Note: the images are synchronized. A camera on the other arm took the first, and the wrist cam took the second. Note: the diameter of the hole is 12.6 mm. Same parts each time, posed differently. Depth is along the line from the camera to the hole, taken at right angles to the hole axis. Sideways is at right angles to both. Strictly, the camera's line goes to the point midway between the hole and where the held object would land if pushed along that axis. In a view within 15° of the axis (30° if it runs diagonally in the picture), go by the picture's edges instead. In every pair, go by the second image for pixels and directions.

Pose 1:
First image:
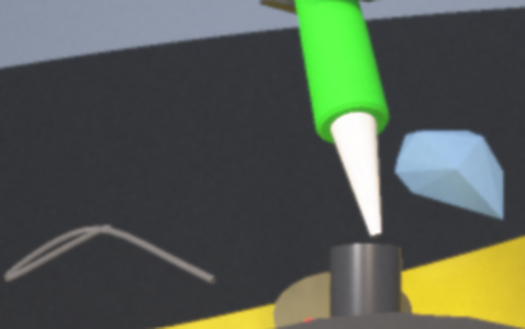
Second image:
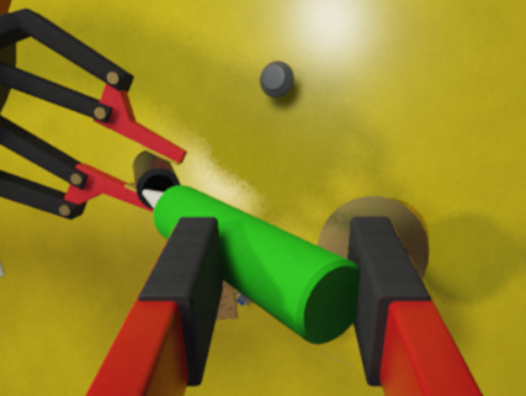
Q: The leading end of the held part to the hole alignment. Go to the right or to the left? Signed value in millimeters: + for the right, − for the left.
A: 5.3

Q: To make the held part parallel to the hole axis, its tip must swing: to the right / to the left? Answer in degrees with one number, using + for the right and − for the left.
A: 17
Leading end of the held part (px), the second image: (145, 192)
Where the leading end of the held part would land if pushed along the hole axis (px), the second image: (145, 190)

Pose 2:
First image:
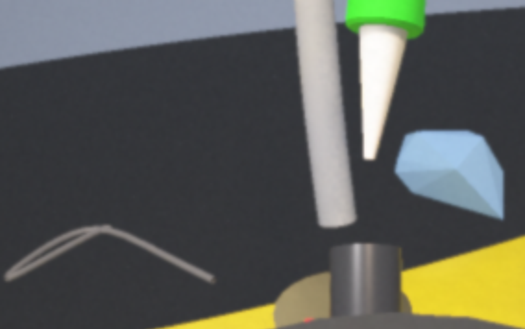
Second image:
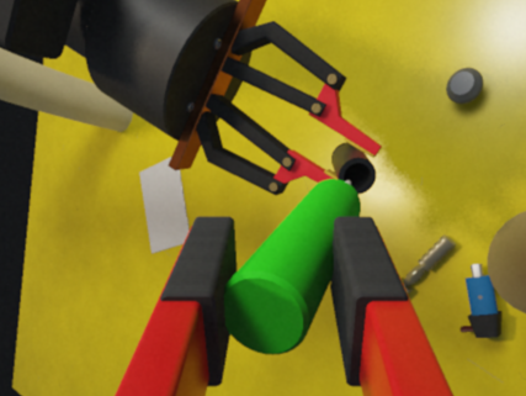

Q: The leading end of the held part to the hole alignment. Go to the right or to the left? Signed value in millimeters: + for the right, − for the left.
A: 4.7

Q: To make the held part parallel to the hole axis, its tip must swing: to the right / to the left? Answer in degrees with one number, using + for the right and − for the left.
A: -14
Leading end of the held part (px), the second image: (348, 183)
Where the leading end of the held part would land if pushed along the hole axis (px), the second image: (342, 170)

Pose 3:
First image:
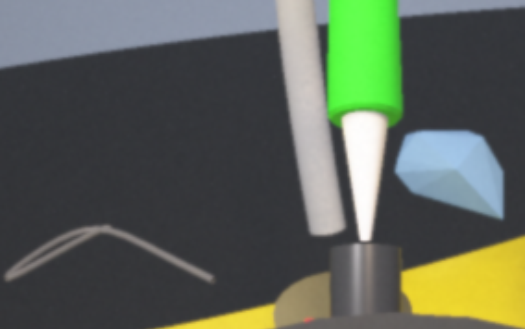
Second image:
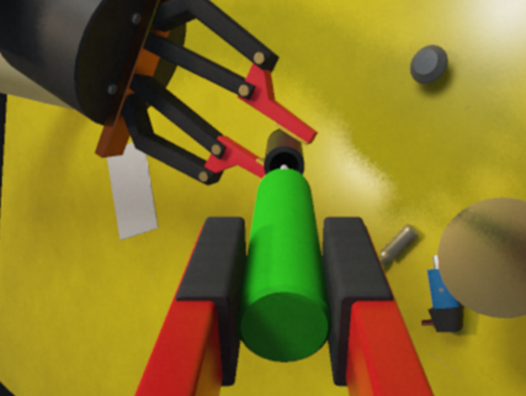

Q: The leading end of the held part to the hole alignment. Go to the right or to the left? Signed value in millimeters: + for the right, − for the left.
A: 0.0

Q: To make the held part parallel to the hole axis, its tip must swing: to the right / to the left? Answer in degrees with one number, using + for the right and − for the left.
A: 0
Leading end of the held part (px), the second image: (284, 168)
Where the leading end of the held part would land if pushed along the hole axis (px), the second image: (284, 166)
